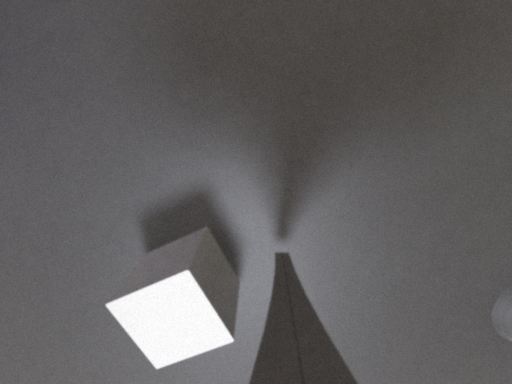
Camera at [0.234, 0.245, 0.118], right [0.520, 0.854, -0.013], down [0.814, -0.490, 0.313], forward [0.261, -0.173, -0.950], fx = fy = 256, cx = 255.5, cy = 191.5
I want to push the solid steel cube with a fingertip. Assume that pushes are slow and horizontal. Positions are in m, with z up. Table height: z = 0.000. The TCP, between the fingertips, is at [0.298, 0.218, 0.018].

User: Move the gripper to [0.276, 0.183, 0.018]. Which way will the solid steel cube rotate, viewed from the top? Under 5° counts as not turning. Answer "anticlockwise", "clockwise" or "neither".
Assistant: anticlockwise
